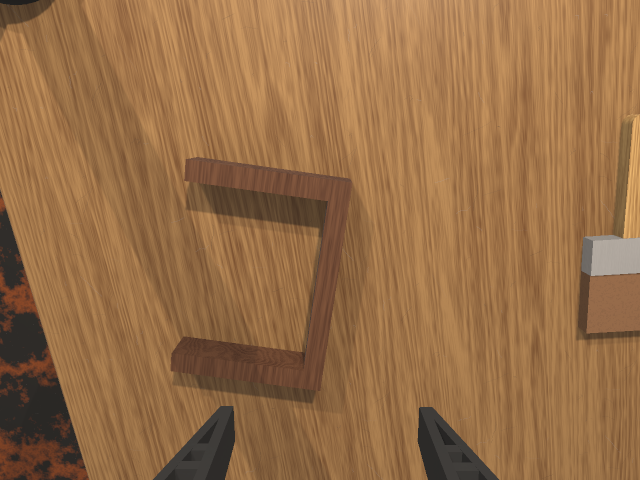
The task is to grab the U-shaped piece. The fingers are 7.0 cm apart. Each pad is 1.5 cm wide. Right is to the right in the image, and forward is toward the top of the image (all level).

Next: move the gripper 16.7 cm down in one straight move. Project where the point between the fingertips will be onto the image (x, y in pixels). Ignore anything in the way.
(326, 284)

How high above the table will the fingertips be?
1.2 cm

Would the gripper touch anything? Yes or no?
No

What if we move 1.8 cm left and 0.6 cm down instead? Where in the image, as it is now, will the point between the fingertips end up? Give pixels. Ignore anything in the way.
(279, 413)

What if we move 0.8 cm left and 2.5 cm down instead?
(306, 388)

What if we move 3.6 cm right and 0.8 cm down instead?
(417, 411)

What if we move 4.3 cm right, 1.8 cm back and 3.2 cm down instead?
(419, 415)

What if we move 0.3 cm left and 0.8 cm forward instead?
(318, 403)

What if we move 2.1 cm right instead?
(381, 424)

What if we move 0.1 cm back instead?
(326, 425)
